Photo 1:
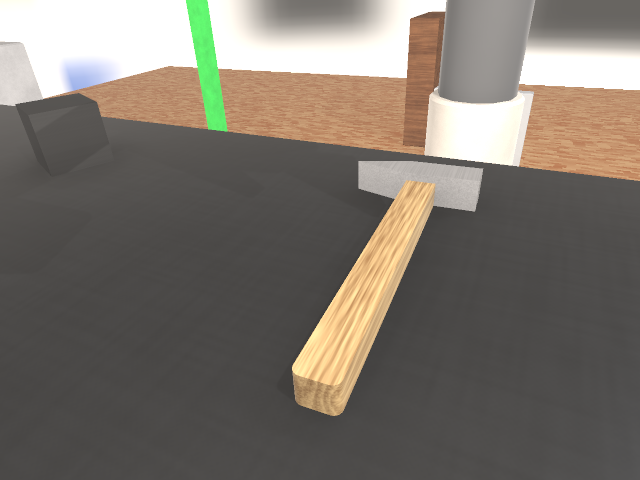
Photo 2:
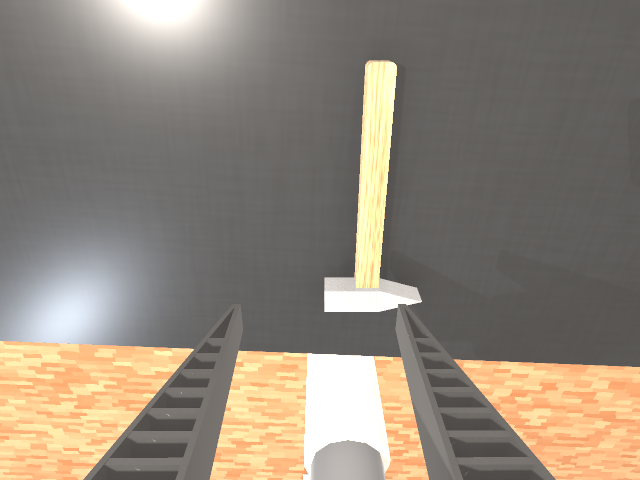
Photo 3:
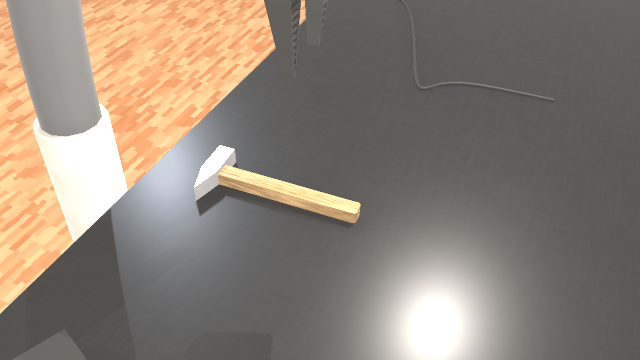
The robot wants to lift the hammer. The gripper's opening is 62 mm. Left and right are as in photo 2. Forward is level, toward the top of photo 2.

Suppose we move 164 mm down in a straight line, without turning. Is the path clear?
No.
